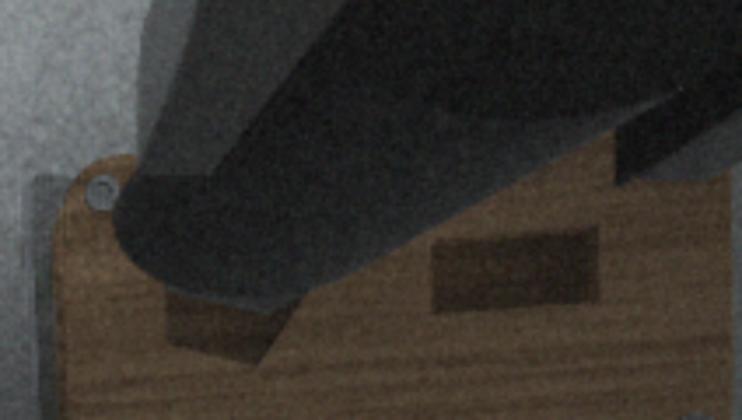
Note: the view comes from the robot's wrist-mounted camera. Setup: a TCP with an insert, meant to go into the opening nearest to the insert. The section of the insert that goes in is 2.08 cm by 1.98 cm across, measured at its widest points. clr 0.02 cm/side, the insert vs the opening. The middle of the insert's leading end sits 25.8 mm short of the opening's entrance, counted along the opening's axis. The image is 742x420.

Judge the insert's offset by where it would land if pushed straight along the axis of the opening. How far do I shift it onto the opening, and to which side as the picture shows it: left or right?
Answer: 7 mm to the right
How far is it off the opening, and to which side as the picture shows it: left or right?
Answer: 7 mm to the left
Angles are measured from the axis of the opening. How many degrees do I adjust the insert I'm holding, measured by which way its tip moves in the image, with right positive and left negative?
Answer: 5°
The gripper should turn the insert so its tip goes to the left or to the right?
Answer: So the tip goes to the right.
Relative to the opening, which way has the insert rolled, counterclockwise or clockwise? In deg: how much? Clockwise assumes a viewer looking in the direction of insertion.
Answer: Counterclockwise, 1°
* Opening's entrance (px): [230, 293]
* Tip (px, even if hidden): [222, 240]
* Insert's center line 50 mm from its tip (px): [409, 91]
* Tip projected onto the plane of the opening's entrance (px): [181, 286]
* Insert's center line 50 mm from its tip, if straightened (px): [356, 91]
